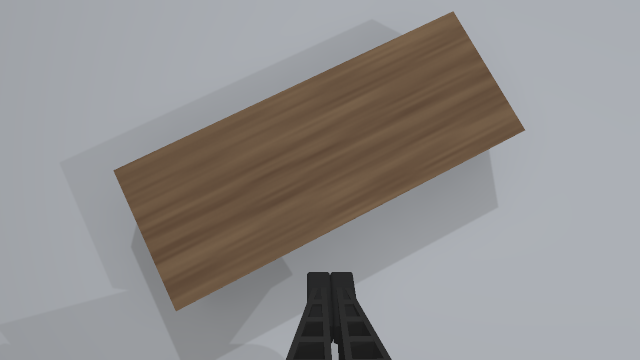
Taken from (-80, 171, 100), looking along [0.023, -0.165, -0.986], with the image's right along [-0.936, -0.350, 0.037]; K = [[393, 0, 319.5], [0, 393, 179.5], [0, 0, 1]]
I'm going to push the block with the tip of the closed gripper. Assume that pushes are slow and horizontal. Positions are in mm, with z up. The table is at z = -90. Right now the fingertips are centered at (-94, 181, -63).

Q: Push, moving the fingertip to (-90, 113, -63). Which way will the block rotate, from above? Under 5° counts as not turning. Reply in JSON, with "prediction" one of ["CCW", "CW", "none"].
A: {"prediction": "CCW"}

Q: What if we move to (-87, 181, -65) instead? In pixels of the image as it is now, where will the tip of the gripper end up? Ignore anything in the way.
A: (311, 273)

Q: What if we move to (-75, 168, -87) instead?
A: (297, 233)
